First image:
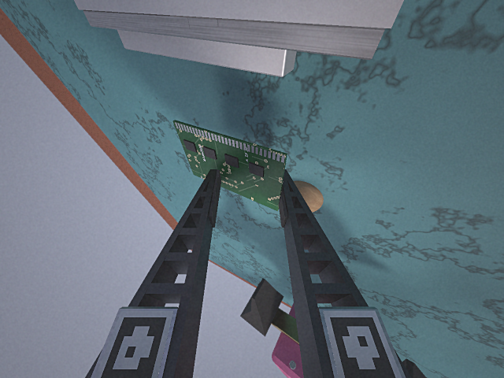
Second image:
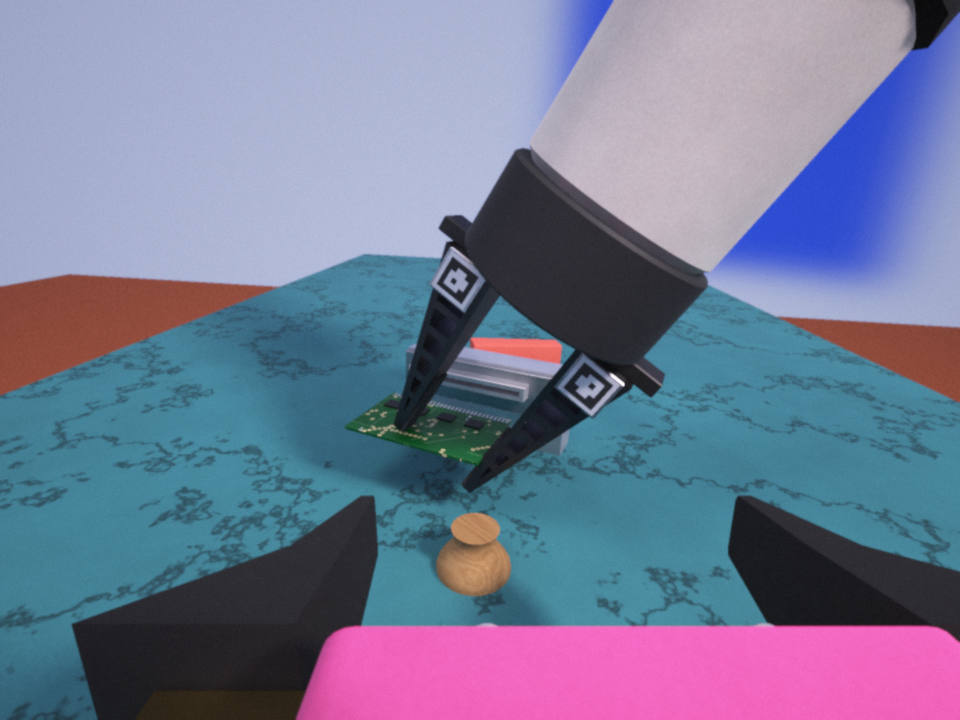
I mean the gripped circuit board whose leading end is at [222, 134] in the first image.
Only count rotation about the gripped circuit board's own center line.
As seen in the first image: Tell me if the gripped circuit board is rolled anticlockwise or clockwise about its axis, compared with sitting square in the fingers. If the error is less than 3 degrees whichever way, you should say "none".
clockwise

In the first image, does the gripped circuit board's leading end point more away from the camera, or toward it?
toward

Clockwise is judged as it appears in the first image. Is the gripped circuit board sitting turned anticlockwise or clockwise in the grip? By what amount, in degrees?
clockwise, 29.7 degrees

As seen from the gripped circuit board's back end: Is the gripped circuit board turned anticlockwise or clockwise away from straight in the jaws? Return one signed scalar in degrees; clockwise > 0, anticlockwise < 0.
-29.7

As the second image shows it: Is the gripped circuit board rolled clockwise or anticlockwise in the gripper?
anticlockwise
